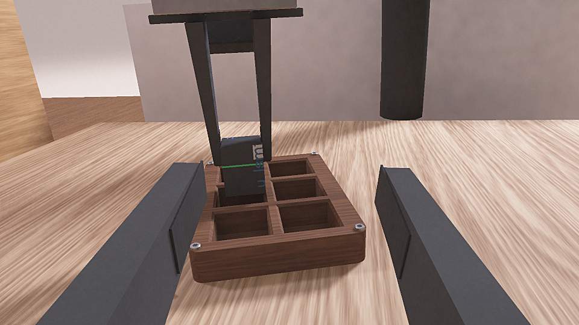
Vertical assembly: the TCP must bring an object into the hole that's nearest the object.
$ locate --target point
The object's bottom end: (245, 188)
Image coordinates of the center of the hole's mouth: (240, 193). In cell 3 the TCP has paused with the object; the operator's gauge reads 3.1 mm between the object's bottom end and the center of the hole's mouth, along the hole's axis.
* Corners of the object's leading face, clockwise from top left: (227, 184), (263, 180), (265, 193), (226, 197)
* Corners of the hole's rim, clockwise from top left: (217, 186), (262, 181), (265, 201), (215, 206)
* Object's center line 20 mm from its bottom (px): (243, 166)
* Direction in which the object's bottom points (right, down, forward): [0.05, 0.95, 0.30]
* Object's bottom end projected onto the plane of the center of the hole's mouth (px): (246, 191)
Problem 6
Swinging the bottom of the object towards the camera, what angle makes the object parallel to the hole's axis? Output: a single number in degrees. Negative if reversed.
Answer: -3.7
